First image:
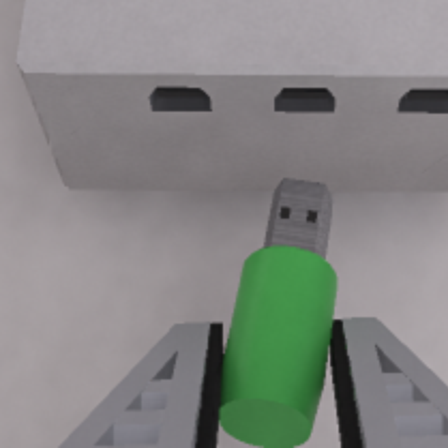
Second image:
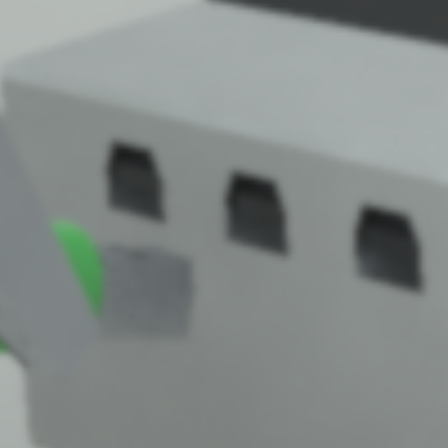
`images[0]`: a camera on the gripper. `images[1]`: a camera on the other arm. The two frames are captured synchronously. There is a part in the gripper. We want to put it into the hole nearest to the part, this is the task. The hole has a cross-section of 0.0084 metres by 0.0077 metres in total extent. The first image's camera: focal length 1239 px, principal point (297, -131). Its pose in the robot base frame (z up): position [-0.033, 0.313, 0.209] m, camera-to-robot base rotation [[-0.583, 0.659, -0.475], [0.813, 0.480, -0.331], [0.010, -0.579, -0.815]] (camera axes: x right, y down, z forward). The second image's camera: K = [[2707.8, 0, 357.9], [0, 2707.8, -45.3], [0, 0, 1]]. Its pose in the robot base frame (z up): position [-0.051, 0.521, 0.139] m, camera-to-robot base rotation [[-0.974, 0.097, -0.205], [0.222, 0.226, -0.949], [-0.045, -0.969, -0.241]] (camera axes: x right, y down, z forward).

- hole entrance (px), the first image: (304, 100)
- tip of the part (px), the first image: (303, 196)
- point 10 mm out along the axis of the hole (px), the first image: (304, 169)
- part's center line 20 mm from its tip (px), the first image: (280, 329)
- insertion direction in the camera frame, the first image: [0.00, -0.82, 0.58]
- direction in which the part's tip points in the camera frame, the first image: [0.14, -0.60, 0.79]
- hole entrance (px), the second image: (255, 212)
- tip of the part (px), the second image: (169, 290)
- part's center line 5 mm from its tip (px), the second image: (127, 289)
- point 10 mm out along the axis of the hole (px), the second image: (183, 241)
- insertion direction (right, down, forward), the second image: [0.66, -0.21, 0.72]
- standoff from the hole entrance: 12 mm
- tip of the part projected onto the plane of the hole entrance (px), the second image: (257, 254)
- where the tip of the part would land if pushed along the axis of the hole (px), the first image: (303, 113)
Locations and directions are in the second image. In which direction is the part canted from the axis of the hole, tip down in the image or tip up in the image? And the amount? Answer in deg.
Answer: 19° down
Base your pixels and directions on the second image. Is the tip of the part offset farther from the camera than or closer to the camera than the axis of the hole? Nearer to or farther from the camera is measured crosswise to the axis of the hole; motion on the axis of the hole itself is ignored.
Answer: farther
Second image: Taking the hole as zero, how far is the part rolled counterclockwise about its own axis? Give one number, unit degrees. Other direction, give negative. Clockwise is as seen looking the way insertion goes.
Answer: 0
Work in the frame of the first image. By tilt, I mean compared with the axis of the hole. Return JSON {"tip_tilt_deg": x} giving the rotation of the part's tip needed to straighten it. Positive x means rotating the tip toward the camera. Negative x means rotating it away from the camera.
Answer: {"tip_tilt_deg": 17}
